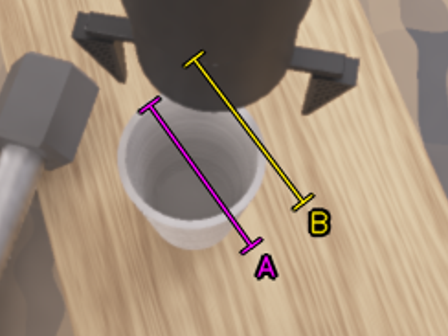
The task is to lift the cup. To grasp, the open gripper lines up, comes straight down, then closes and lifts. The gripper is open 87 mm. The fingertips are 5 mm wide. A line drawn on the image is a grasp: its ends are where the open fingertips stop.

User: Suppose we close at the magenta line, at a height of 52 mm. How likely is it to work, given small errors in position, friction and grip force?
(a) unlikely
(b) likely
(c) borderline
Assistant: b
